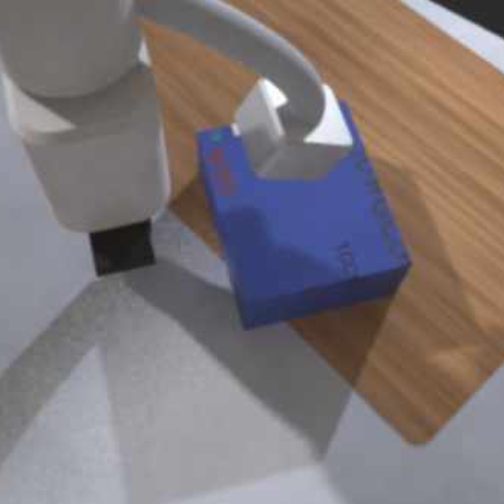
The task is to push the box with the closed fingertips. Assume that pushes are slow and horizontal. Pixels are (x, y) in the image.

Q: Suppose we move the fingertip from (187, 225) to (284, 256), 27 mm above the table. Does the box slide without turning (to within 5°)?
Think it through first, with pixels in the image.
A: In the image, it goes mostly right.
The center of mass is at (295, 213). Projected to the push's height, it's at (297, 204).
The push's line passes below the center of mass.
Pushing right, below the center of mass, turns it counterclockwise.
Answer: No.
